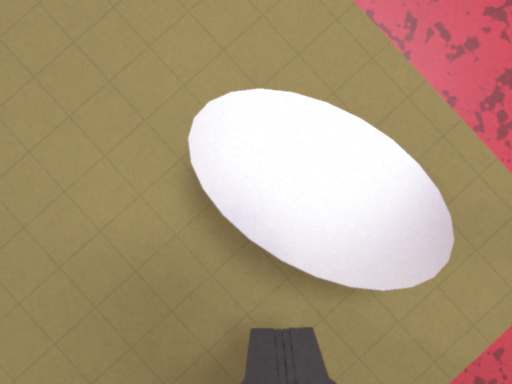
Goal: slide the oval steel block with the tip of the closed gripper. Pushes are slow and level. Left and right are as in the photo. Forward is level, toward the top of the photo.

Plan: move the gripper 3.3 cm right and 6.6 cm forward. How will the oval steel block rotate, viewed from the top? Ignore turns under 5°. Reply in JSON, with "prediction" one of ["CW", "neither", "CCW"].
{"prediction": "CCW"}

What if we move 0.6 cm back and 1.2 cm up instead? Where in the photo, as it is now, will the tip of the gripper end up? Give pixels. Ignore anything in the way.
[283, 374]

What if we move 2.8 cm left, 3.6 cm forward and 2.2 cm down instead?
[210, 239]

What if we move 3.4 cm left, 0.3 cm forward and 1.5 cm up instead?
[181, 350]

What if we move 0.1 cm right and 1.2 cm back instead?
[284, 377]
